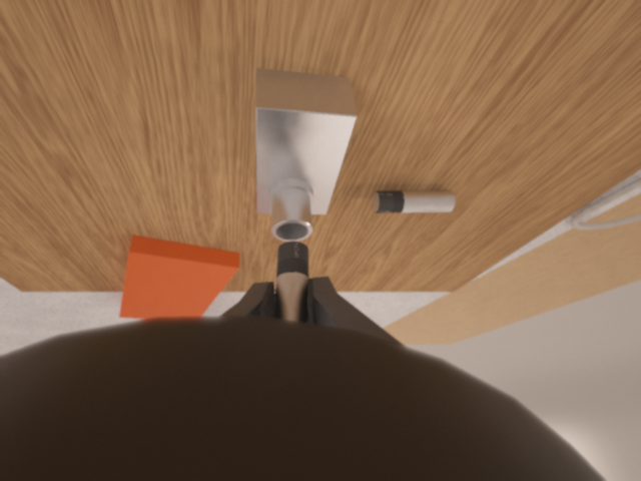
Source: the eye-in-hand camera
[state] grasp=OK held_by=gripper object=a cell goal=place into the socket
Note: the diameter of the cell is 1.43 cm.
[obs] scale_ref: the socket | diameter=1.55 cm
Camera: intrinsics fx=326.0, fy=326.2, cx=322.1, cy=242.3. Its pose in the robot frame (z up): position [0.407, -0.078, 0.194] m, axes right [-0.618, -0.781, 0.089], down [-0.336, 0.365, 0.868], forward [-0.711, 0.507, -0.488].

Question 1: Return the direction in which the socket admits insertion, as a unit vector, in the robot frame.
[0.00, 0.00, -1.00]
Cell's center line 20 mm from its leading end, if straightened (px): (295, 289)
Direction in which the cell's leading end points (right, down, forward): [-0.03, -0.82, 0.57]
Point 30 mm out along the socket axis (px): (295, 291)

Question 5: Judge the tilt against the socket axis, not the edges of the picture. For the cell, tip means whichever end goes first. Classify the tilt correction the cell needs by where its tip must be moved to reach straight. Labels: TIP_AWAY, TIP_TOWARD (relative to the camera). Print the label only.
TIP_TOWARD

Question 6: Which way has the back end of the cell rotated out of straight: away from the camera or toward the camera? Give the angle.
Toward the camera, 6°

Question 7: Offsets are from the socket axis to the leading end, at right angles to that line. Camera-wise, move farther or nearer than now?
Nearer

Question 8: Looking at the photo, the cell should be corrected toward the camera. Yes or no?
Yes

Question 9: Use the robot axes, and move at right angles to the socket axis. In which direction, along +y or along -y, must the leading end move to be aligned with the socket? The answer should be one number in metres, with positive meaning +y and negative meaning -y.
-0.0011

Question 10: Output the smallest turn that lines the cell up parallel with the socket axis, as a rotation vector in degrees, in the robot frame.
[-1, -6, 0]
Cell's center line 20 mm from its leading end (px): (292, 288)
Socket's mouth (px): (292, 231)
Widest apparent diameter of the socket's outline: 33 px
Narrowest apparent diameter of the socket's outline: 17 px
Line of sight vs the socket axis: 58 degrees
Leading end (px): (293, 249)
